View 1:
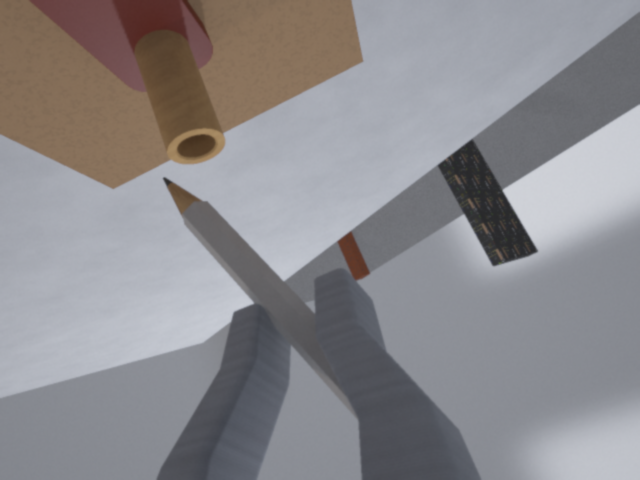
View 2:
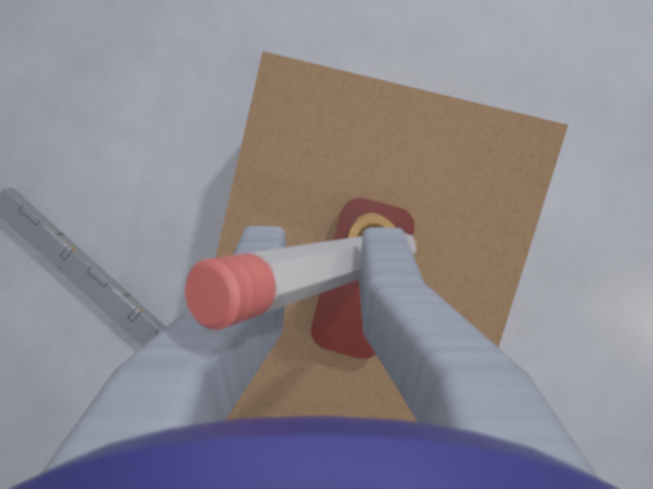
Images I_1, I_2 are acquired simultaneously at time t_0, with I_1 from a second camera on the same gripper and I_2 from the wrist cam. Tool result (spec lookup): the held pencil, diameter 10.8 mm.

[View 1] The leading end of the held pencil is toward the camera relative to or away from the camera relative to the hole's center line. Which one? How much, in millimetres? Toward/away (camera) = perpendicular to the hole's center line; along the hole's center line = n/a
away, 9.4 mm
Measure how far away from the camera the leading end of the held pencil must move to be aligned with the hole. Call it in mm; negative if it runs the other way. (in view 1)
-9.4
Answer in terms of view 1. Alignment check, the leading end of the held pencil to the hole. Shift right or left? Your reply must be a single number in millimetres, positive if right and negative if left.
13.5
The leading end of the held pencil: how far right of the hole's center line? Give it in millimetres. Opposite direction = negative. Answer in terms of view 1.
-13.5
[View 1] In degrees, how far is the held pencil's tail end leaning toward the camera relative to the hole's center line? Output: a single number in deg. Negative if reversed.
13
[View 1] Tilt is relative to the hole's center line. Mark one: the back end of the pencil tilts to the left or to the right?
right
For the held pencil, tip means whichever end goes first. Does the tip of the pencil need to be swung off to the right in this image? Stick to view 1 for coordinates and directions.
Yes.
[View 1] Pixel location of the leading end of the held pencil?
(164, 178)
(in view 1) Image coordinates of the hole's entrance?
(197, 147)
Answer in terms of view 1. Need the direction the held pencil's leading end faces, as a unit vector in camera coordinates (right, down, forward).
[-0.67, -0.63, 0.39]
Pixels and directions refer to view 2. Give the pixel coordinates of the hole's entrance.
(373, 241)
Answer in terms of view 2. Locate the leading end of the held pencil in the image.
(417, 242)
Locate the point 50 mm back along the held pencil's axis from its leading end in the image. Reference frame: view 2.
(367, 255)
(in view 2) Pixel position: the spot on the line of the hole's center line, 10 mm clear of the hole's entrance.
(374, 243)
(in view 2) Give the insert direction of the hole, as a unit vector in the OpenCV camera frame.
[0.08, -0.10, 0.99]
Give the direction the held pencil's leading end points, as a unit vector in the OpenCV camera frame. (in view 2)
[0.46, -0.07, 0.88]
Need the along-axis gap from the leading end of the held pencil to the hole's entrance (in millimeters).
2.2 mm
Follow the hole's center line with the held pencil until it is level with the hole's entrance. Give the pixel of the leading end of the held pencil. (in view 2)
(416, 242)
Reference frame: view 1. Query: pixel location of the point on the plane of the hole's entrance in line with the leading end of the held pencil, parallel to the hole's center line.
(162, 172)
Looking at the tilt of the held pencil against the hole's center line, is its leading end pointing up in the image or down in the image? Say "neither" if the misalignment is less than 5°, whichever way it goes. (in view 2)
neither
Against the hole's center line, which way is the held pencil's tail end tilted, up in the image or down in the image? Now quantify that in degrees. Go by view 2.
up, 1°
